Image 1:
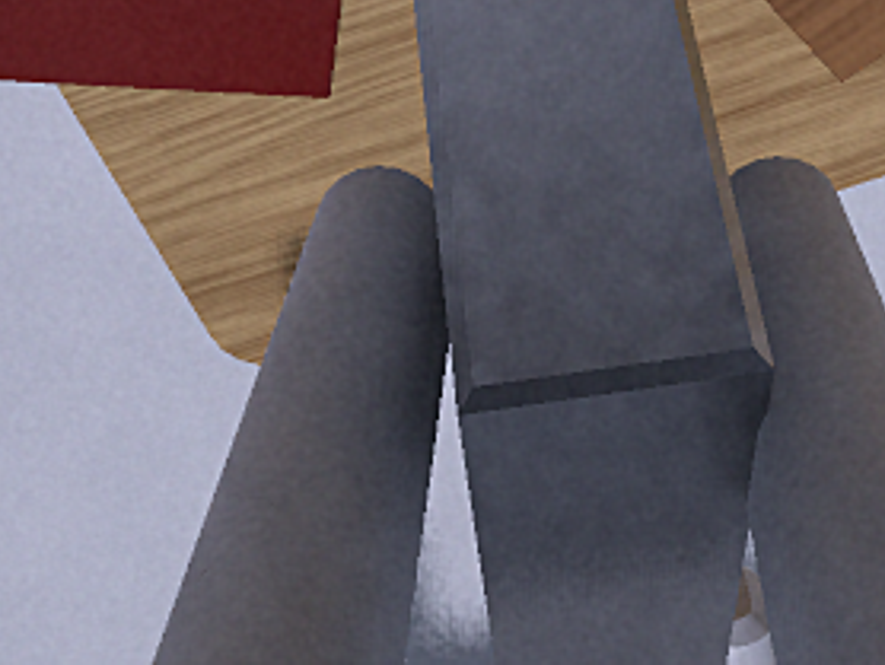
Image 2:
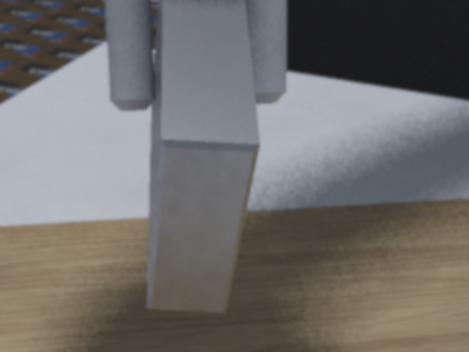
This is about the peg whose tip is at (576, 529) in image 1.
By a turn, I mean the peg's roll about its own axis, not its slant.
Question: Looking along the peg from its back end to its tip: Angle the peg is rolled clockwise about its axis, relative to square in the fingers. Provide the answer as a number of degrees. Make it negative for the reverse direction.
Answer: -7
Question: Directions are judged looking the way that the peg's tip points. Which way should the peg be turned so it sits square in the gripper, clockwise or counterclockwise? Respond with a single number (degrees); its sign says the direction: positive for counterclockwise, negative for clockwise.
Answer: -7
